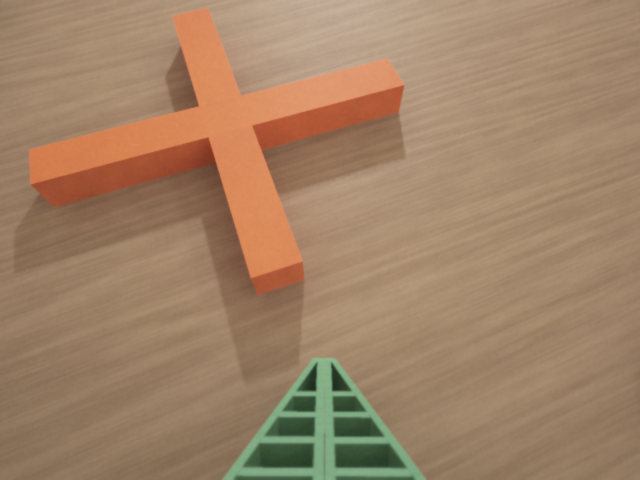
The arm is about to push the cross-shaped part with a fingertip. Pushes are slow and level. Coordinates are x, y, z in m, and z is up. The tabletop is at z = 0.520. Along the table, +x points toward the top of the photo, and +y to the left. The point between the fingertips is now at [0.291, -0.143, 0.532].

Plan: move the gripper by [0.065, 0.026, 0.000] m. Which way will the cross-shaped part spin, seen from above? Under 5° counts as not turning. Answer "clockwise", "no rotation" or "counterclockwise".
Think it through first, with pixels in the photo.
The push goes from [324, 374] to [257, 202].
In the photo, it goes mostly up.
The center of mass is at [229, 129]. Projected to the push's height, it's at [227, 122].
The push's line passes through the center of mass.
Pushing up, through the center of mass, slides it with almost no turn.
Answer: no rotation

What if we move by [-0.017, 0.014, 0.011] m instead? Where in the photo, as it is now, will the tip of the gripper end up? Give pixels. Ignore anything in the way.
[275, 429]

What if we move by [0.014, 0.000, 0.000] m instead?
[324, 330]

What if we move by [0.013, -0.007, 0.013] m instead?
[345, 323]
